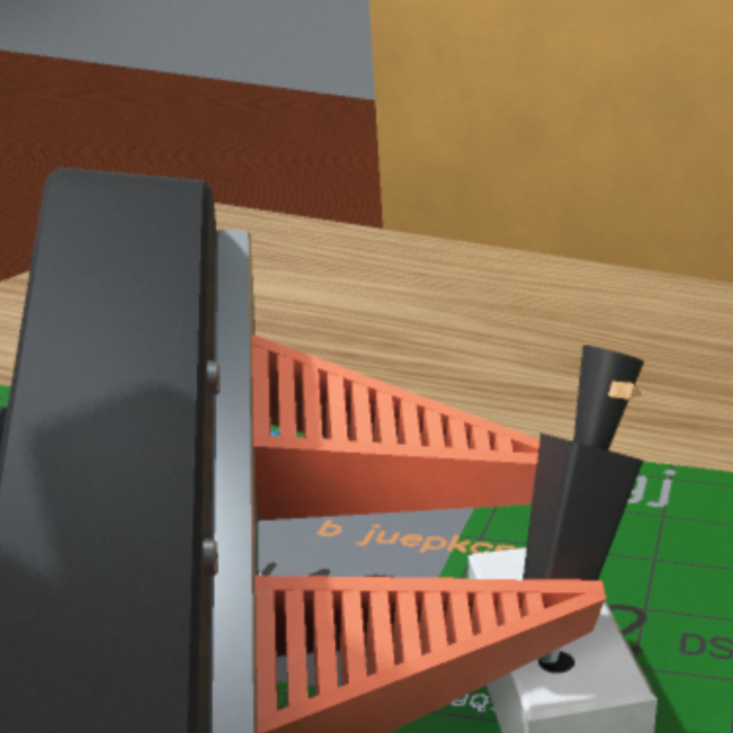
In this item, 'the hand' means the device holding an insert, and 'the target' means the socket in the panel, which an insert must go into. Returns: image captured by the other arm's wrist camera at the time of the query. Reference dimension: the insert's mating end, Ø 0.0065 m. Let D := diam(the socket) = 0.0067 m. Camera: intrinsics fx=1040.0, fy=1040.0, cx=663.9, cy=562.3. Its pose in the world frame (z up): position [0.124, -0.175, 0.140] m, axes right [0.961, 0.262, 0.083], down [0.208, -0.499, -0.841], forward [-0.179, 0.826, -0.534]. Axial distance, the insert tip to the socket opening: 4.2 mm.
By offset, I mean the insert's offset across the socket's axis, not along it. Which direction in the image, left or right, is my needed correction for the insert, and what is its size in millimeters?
Right, 3 mm
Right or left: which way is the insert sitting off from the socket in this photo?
left
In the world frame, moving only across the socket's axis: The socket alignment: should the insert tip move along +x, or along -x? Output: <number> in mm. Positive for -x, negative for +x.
-2
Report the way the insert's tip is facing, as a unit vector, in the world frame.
[-0.05, -0.46, -0.89]
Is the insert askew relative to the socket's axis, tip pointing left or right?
Left
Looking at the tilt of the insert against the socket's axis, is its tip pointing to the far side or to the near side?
Near side
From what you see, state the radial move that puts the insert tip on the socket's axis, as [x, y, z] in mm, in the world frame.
[1.6, 4.7, 0.0]
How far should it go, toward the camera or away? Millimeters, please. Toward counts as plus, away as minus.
-4 mm
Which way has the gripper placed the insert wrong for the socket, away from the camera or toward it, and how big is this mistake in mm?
Toward the camera, 4 mm.
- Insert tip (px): (539, 656)
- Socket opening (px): (556, 662)
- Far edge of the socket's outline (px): (556, 650)
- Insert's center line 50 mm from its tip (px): (607, 378)
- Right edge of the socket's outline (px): (575, 662)
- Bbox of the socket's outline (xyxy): [538, 650, 574, 673]
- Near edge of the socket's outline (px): (556, 673)
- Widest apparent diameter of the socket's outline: 37 px
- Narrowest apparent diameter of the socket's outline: 23 px
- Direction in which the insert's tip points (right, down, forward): [-0.25, 0.96, 0.10]
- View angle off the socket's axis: 52 deg
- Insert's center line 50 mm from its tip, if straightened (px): (545, 394)
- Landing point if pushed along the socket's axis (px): (538, 675)
